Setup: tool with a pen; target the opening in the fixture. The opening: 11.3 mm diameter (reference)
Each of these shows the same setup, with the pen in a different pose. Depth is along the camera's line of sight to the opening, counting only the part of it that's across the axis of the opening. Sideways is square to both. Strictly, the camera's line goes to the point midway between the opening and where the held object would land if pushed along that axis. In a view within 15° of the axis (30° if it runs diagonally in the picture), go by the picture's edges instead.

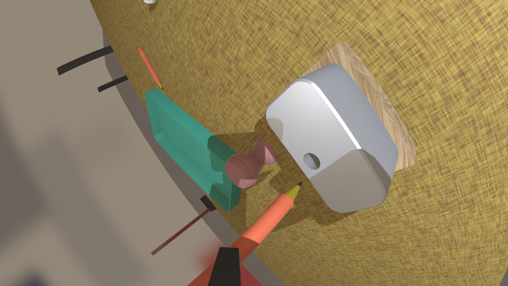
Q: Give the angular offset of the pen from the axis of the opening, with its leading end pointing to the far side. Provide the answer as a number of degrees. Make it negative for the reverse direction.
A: -3

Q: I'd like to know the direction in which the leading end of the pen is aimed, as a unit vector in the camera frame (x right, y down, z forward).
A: [0.65, -0.51, 0.57]

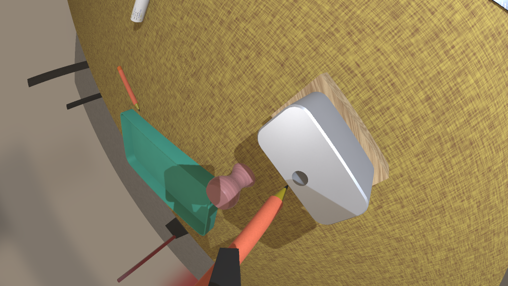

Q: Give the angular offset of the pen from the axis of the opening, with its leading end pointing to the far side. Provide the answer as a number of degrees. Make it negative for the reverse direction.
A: -4

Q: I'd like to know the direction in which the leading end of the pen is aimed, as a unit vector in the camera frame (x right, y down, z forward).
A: [0.53, -0.45, 0.72]

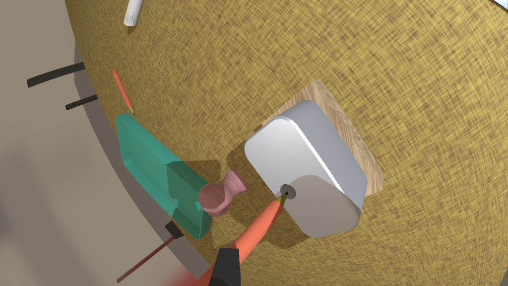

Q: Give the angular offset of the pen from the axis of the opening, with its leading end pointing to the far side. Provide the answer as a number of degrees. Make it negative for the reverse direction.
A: 0

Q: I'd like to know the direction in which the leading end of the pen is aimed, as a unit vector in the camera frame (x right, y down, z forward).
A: [0.54, -0.38, 0.75]

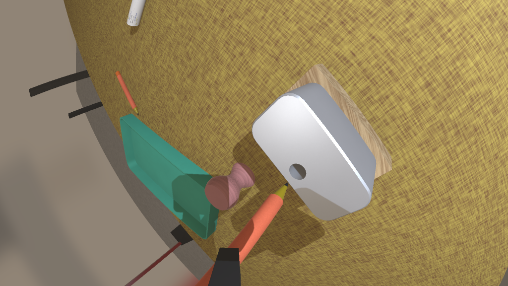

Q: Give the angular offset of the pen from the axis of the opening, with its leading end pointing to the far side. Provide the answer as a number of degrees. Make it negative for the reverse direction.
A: -6

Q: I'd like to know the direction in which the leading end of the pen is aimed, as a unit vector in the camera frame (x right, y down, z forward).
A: [0.53, -0.48, 0.70]

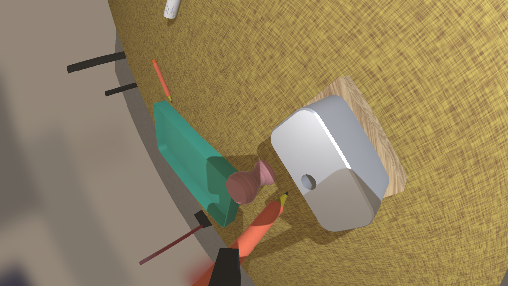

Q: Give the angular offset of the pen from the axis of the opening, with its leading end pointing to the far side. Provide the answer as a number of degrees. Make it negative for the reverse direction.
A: 7

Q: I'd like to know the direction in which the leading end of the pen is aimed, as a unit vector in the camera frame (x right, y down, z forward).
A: [0.54, -0.38, 0.75]

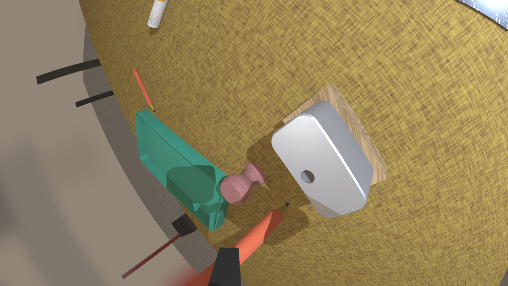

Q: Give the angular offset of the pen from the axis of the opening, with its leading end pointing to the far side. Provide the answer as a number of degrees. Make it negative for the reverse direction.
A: 8

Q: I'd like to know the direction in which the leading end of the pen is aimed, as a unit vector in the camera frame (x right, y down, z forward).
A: [0.56, -0.24, 0.79]

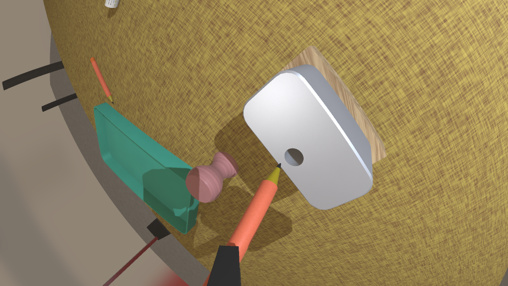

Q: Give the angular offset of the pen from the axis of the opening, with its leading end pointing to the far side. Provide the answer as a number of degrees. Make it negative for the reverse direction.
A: -18

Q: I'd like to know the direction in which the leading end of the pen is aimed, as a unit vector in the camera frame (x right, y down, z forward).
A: [0.43, -0.68, 0.60]

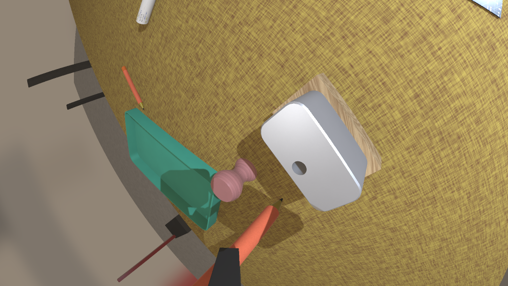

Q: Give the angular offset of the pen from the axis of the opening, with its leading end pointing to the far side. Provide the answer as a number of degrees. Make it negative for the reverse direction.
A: 7

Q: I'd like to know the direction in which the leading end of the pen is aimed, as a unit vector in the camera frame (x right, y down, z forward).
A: [0.49, -0.29, 0.82]
